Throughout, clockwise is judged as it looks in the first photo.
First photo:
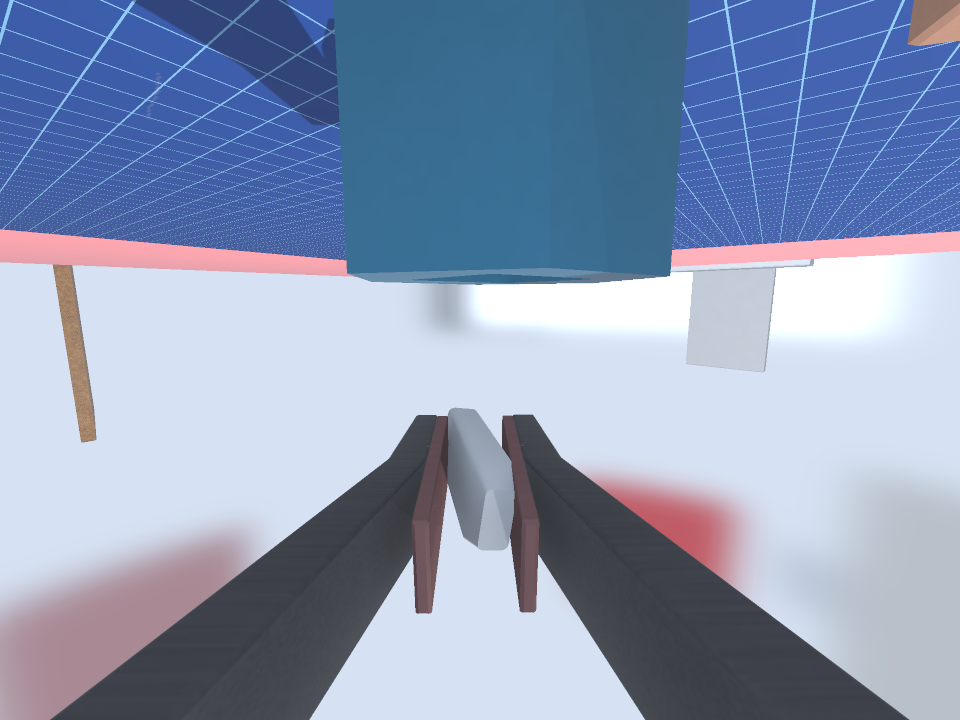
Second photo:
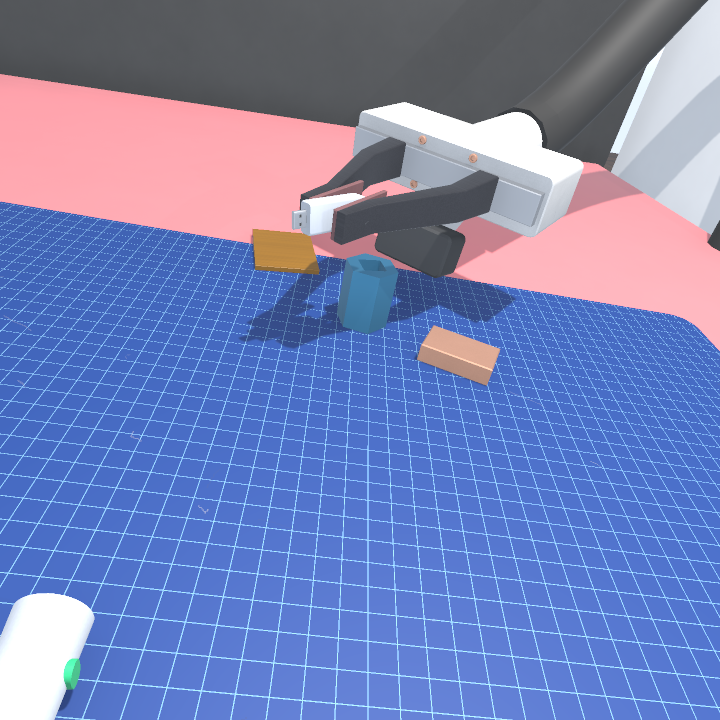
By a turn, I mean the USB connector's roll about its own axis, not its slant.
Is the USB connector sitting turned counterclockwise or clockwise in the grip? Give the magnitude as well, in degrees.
Clockwise, 9 degrees
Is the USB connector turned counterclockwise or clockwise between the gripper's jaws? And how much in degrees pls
Clockwise, 9 degrees
